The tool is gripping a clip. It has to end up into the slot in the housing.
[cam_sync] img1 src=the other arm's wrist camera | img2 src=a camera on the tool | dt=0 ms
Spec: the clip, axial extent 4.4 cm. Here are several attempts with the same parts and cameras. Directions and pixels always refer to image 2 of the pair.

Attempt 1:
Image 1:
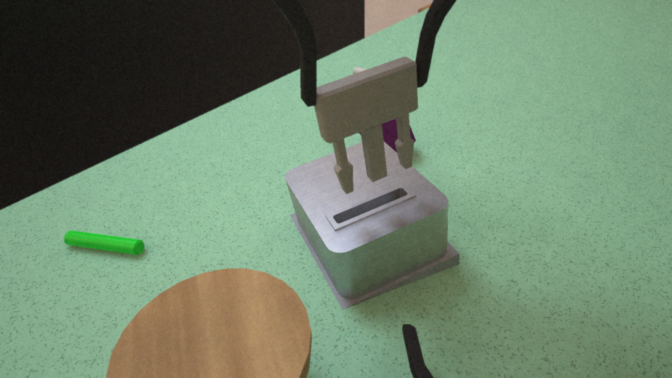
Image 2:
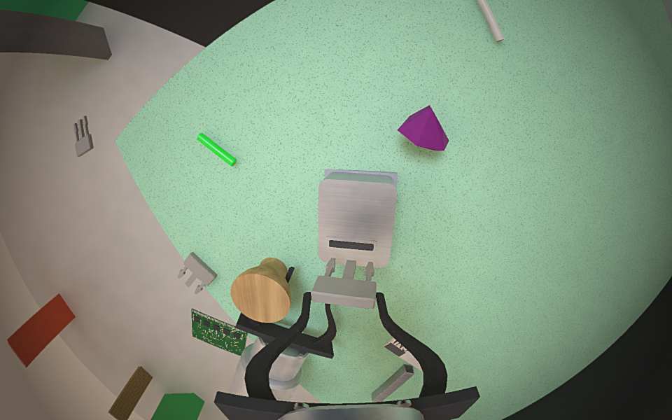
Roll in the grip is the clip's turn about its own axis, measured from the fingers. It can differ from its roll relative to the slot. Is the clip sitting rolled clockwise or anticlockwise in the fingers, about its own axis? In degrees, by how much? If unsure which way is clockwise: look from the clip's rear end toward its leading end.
0 deg
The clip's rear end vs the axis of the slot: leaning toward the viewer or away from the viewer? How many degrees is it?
1 deg away
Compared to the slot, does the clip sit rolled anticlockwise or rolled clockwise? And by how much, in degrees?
0 deg
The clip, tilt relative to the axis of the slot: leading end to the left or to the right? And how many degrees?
1 deg right
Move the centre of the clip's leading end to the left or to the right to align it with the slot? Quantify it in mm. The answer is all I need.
3.1 mm left
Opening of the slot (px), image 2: [351, 245]
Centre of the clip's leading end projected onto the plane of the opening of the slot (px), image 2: [353, 251]

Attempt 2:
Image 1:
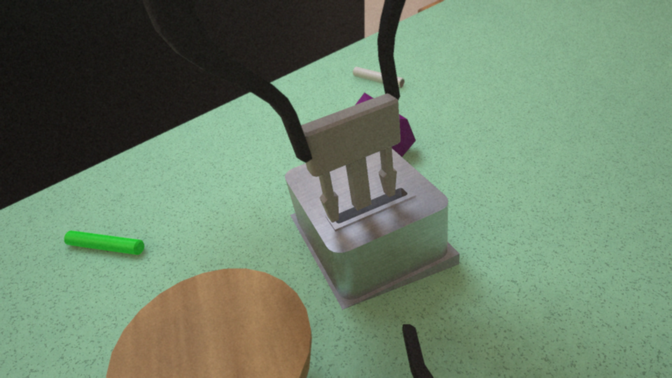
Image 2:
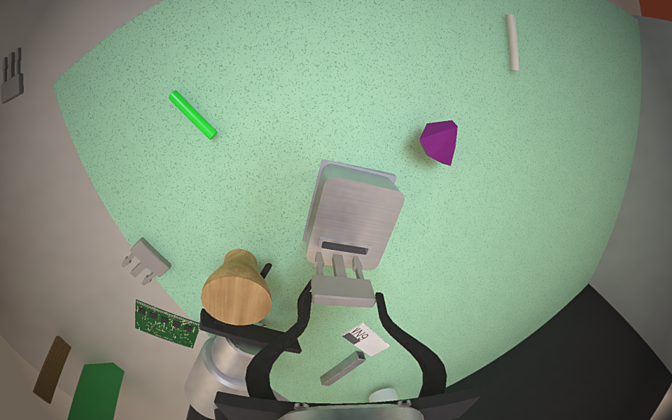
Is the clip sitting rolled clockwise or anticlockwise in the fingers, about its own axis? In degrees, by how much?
12 deg clockwise
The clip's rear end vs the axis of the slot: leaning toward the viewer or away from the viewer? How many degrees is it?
1 deg away
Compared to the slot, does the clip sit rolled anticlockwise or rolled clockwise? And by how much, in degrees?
2 deg anticlockwise
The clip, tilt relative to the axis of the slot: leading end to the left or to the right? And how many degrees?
0 deg
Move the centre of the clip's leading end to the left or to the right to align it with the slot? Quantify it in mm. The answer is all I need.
6.9 mm right
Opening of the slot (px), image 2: [345, 248]
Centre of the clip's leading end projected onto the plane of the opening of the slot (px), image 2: [336, 251]

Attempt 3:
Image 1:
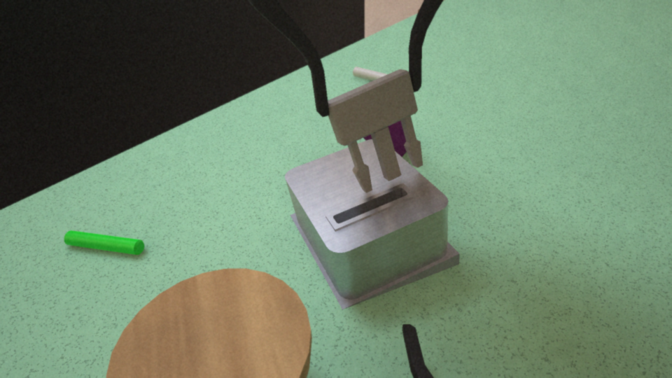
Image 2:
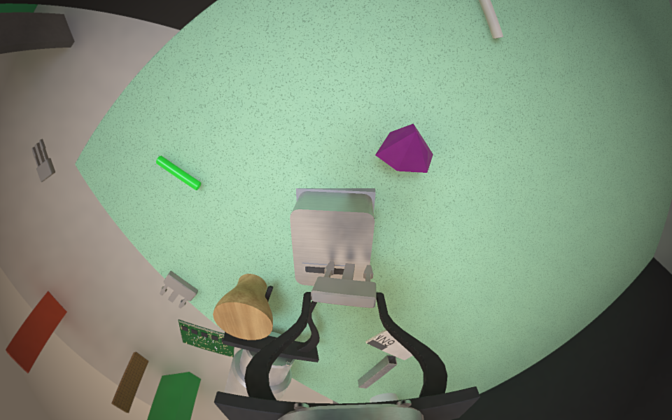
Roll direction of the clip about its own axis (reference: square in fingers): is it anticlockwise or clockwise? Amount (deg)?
1 deg clockwise
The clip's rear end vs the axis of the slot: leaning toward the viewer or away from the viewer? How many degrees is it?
12 deg toward
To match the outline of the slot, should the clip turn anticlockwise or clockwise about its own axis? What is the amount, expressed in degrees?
0 deg
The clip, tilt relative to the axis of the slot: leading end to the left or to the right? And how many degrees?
5 deg right
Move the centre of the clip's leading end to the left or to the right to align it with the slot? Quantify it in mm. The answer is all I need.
15.7 mm left
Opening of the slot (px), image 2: [328, 270]
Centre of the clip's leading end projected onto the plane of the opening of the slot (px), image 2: [350, 263]

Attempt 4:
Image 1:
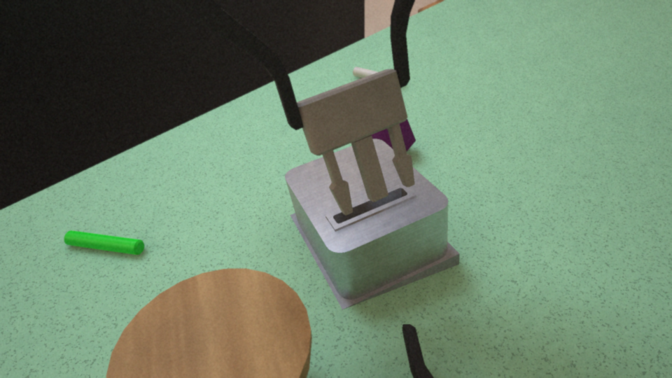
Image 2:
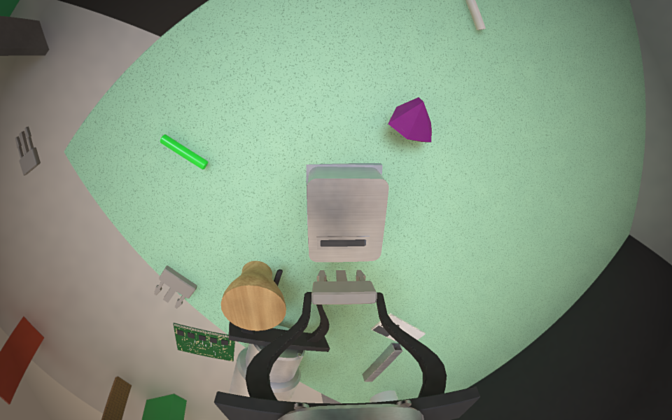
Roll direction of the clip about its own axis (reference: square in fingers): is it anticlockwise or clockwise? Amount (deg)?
1 deg anticlockwise
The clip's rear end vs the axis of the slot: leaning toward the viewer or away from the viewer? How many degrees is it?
19 deg toward
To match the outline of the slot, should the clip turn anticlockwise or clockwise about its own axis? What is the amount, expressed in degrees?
0 deg
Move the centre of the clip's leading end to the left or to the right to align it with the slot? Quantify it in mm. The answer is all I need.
5.0 mm right
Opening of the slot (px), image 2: [343, 243]
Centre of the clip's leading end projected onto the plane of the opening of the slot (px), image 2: [338, 260]
